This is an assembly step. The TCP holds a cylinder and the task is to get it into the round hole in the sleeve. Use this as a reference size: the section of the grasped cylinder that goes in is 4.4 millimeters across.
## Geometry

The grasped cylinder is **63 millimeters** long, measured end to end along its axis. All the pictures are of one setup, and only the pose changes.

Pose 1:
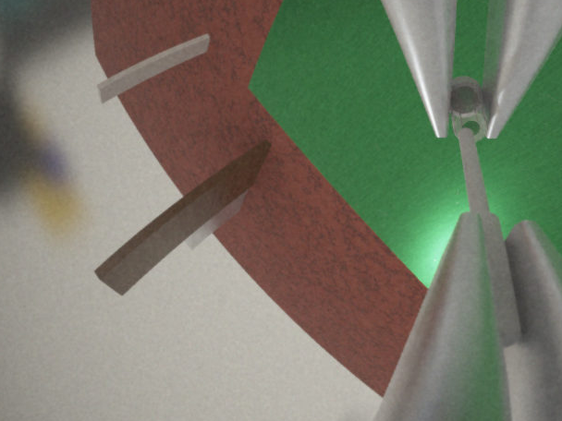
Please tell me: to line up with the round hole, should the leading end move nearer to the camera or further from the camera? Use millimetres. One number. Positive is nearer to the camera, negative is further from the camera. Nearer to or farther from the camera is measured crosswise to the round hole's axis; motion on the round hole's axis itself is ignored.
1.3
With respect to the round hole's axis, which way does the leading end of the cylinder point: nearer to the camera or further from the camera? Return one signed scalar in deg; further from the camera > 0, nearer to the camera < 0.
0
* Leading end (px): (465, 133)
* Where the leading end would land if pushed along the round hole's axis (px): (465, 133)

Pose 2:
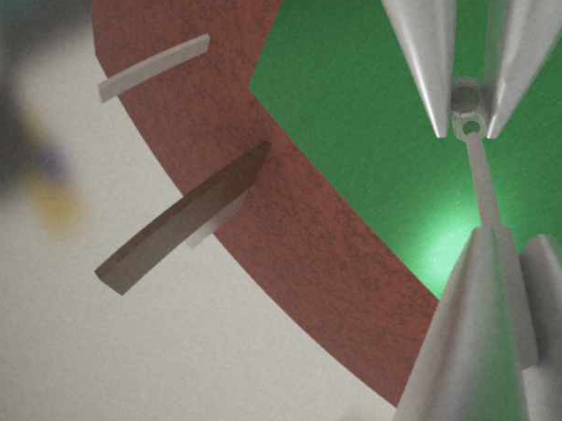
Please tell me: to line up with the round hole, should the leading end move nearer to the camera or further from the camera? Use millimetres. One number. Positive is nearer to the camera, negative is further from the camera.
0.0
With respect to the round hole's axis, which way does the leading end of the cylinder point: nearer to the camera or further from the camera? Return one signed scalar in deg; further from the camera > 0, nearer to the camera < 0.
0
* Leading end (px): (473, 138)
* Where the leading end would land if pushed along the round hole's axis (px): (471, 128)

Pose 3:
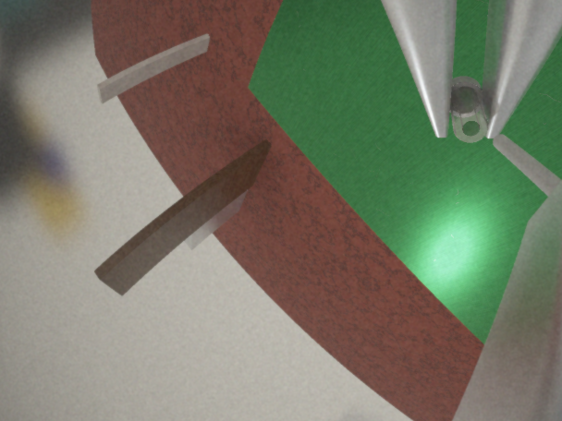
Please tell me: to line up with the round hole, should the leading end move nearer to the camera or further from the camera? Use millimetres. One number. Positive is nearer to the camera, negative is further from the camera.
4.2
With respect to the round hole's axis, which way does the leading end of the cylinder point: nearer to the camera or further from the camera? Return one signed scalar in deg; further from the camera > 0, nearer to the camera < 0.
12
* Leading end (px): (499, 141)
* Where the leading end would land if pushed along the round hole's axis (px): (497, 133)

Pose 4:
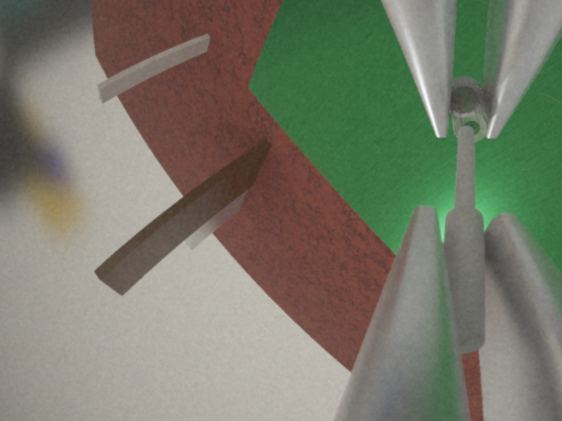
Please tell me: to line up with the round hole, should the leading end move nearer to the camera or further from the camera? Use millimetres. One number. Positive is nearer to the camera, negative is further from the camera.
-1.1
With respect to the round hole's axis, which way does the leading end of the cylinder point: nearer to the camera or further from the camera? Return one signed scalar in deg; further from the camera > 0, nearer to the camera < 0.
4
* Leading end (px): (466, 132)
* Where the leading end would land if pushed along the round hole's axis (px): (465, 126)

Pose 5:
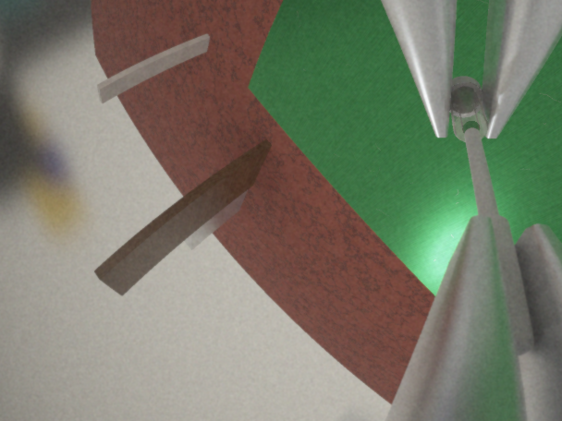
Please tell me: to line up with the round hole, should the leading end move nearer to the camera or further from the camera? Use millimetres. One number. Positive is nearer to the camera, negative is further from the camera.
0.3
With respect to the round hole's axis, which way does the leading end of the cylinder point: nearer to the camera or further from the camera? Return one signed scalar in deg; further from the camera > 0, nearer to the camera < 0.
0
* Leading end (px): (471, 134)
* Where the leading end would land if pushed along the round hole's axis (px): (470, 129)

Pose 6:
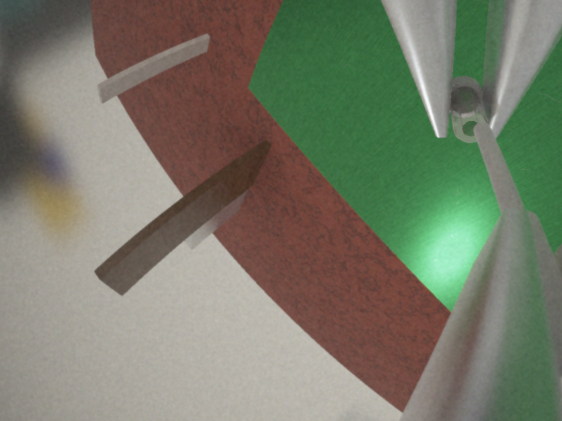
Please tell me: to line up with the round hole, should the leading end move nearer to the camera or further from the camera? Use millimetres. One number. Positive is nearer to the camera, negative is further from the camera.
-5.2
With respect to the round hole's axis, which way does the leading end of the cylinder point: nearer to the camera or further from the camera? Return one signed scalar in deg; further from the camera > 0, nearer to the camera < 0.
2
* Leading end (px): (481, 128)
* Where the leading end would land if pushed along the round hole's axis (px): (476, 110)

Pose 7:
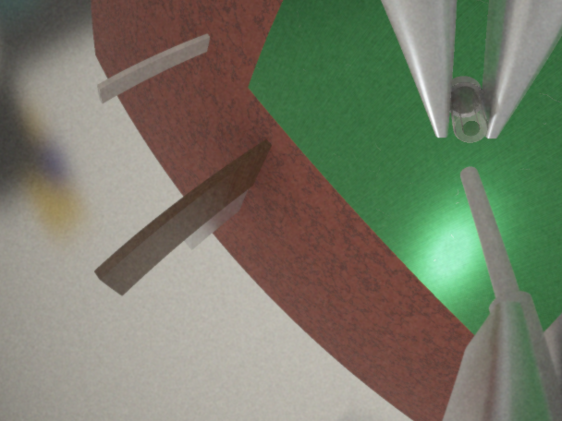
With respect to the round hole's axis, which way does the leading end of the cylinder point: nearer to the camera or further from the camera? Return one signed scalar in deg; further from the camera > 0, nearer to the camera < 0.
-2
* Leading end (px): (468, 173)
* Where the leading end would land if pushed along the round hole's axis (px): (461, 129)

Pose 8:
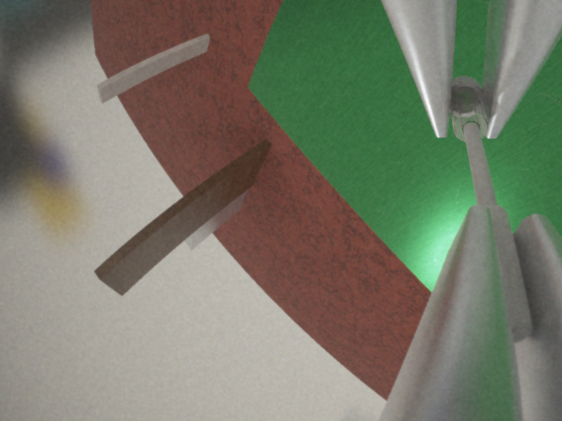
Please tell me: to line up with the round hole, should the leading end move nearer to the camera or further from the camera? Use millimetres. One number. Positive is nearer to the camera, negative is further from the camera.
-0.2
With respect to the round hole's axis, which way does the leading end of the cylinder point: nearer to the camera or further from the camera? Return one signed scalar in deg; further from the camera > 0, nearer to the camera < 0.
0
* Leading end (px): (470, 128)
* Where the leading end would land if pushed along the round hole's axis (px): (470, 127)
